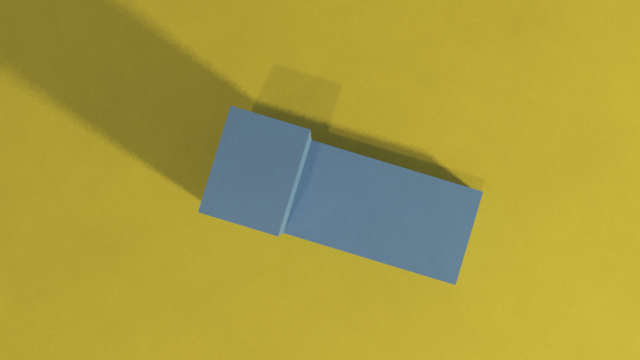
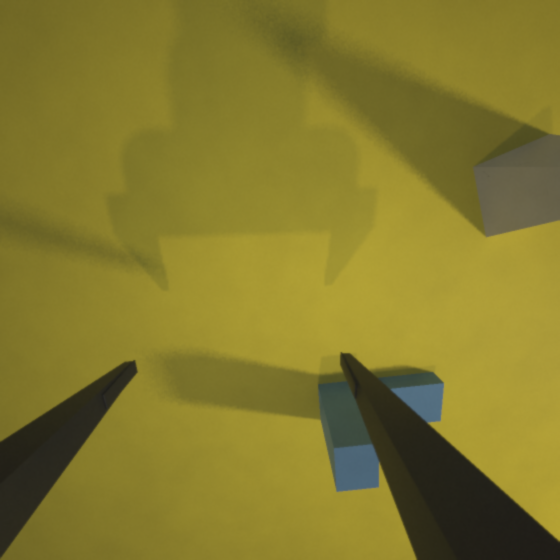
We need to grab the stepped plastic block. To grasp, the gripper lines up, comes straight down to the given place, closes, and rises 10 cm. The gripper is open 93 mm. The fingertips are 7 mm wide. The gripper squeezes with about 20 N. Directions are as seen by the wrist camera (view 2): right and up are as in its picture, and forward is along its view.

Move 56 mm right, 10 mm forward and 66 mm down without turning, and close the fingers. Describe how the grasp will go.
The fingers miss it, and close on air.

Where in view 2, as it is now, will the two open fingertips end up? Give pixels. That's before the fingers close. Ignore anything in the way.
(262, 493) and (448, 484)
